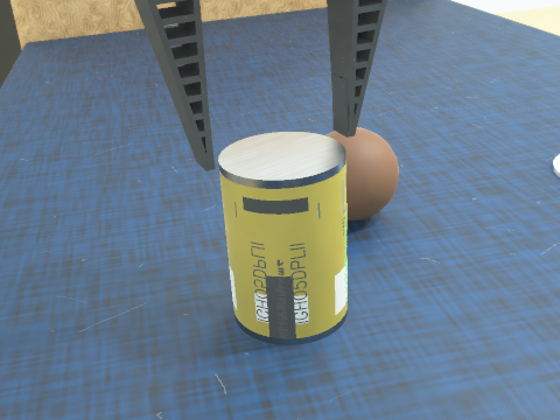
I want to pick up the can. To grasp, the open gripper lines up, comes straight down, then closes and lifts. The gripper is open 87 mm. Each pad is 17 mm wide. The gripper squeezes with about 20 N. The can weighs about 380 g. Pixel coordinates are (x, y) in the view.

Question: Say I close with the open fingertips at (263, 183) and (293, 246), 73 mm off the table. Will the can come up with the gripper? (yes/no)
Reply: yes
